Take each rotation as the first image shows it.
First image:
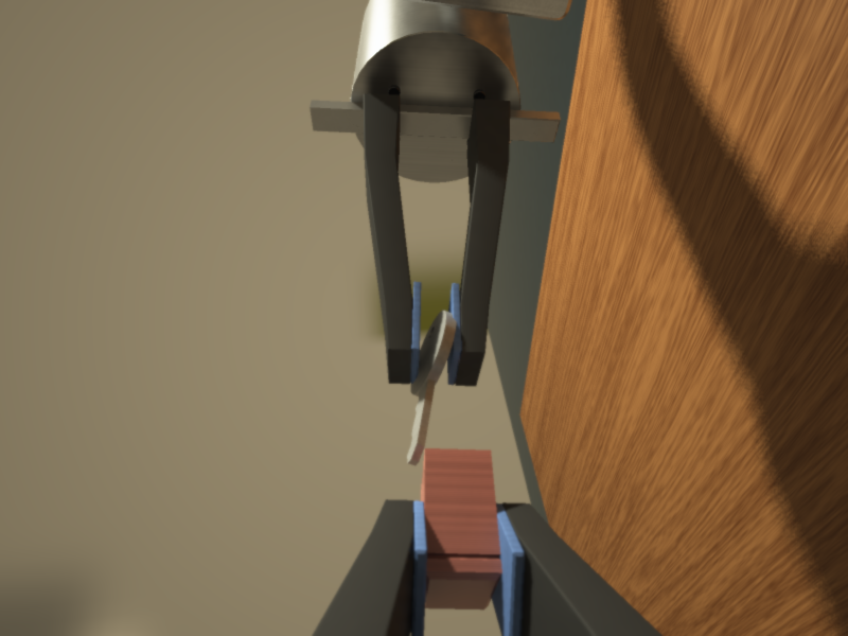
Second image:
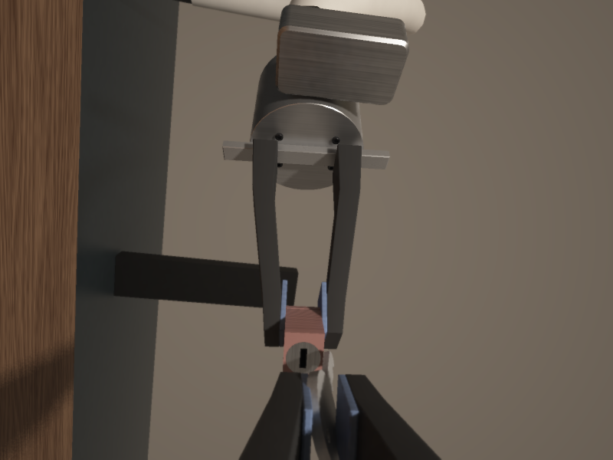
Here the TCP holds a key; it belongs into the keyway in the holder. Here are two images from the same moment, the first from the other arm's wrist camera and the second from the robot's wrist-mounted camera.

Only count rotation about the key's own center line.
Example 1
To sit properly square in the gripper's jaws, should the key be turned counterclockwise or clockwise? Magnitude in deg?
Counterclockwise, 19°
